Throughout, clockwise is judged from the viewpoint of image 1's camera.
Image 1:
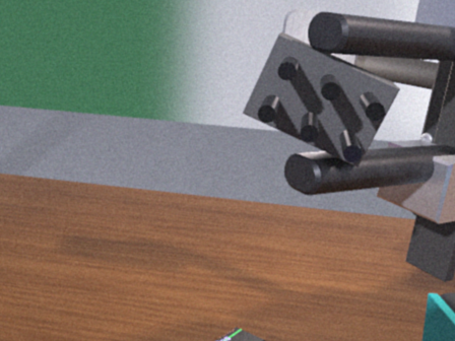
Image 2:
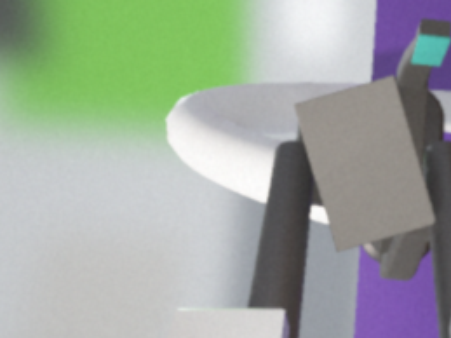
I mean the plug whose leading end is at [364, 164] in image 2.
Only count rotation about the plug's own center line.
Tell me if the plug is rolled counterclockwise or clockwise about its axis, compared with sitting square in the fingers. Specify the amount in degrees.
16° clockwise
